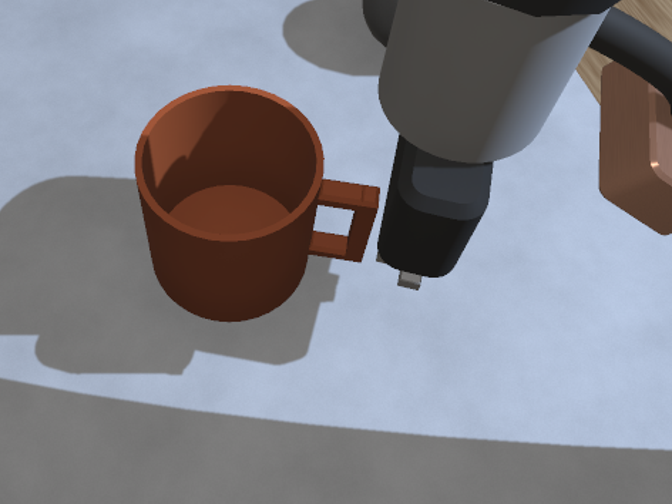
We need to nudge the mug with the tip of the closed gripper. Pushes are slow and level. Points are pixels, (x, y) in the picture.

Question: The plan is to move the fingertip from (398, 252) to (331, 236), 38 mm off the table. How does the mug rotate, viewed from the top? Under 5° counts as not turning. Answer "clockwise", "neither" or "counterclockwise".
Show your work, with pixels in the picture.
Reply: In the picture, it goes mostly left.
The center of mass is at (240, 217).
The push's line passes through the center of mass.
Pushing left, through the center of mass, slides it with almost no turn.
Answer: neither
